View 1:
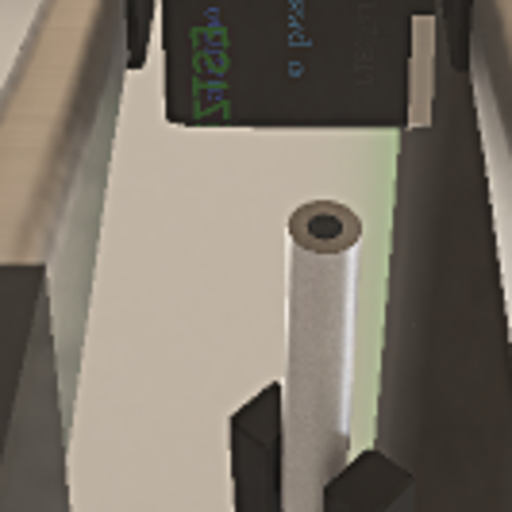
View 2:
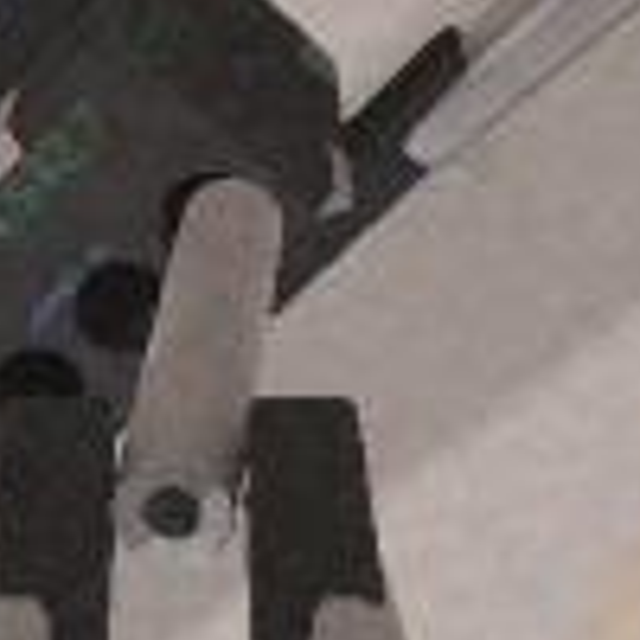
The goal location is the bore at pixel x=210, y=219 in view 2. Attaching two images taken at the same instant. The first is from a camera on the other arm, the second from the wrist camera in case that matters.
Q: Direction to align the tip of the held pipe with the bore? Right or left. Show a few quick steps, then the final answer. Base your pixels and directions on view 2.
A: Tip at (232, 226), bore at (210, 219)
Gap along the axis ≈ 14.5 mm
Pushed straight in, it lands at (233, 169)
Its miss has a component of 21.5 px right
Scale that way ≈ 11.15 px/mm
Offset = 21.5 / 11.15 = 1.9 mm
So: Left
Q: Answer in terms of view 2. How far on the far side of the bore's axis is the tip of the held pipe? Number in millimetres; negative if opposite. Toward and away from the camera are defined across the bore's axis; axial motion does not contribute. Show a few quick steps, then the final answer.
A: View 2: tip at (232, 226), bore at (210, 219)
View 1: tip at (324, 226), bore at (340, 93)
Let g be the gap along the axis, d the offset away from view 2's camera, and s the offset to the right in view 2
s ≈ 1.9 mm
In view 2 it looks 0.5 mm out along the axis: 0.34 g + 0.94 d - 0.01 s = 0.5
In view 1 it looks 14.8 mm out along the axis: 0.83 g - 0.43 d + 0.35 s = 14.8
Solving: g = 14.6 mm, d = -4.7 mm
So: -4.7
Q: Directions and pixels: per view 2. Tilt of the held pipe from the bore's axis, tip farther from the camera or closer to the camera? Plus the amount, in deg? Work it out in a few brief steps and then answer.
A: Tip at (232, 226)
30 mm back along its center line: (197, 390)
If it were straight, that would be at (229, 372)
The difference has a component of 20.6 px farther from the camera
At about 12.7 px/mm, that's 20.6 / 12.7 = 1.6 mm
Its rear end leans asin(1.6 / 30) = 3° that way, so its tip points closer to the camera
So: Closer, 3°
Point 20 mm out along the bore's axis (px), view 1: (338, 237)
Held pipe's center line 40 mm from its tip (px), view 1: (315, 463)
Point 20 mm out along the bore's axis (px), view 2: (206, 303)
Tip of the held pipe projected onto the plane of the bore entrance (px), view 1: (326, 118)
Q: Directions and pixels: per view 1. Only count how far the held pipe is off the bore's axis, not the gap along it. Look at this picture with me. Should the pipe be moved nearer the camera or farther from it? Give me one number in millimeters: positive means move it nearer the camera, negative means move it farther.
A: -4.9 mm
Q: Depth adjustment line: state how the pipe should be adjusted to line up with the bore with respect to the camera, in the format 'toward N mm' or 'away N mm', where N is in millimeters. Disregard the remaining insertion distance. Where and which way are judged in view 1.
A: away 4.9 mm
